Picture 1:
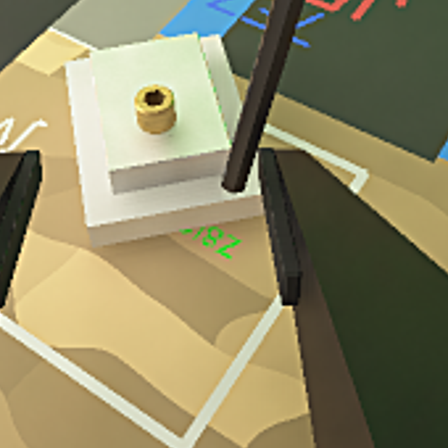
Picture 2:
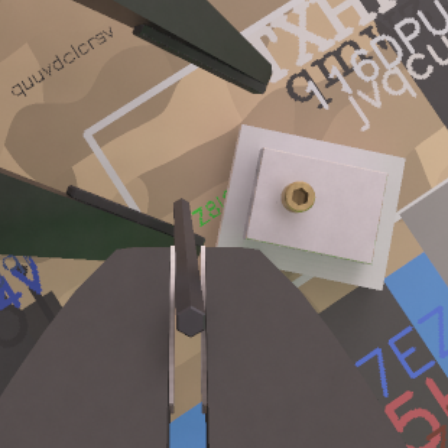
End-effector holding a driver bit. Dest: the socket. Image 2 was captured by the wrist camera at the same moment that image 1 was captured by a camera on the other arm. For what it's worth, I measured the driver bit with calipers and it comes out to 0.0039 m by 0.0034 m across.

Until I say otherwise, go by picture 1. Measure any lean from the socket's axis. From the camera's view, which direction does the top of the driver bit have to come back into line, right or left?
Left

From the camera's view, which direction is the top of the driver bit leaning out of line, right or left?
Right

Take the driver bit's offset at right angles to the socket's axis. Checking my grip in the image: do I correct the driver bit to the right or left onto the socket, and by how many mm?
Left, 11.6 mm

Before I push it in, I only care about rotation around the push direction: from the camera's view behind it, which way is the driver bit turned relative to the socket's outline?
Counterclockwise

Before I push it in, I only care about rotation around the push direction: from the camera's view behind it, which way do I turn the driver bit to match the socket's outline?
Clockwise

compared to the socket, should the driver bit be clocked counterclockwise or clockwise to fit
clockwise

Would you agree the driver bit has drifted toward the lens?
Yes

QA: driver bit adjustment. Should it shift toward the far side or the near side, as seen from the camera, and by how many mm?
Far side, 24.8 mm

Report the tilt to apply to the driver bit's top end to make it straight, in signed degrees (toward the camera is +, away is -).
+4°

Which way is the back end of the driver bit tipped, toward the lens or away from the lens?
Away from the lens

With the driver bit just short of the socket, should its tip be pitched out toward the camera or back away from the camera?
Back away from the camera
